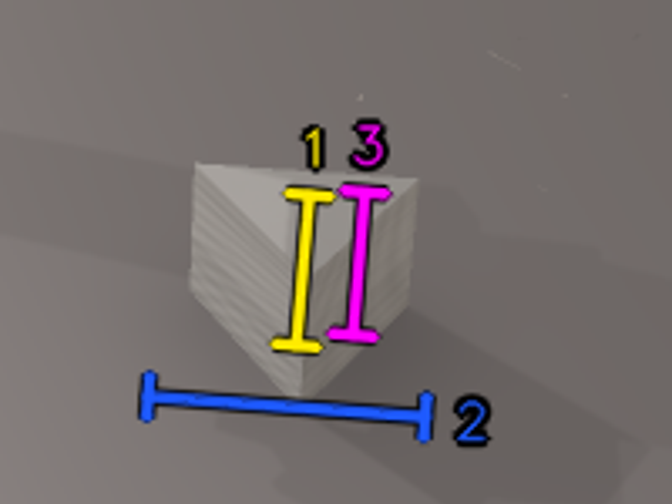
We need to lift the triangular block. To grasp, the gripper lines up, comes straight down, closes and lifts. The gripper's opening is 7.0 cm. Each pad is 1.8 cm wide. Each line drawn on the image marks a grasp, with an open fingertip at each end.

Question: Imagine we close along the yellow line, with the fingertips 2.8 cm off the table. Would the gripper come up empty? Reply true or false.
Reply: false
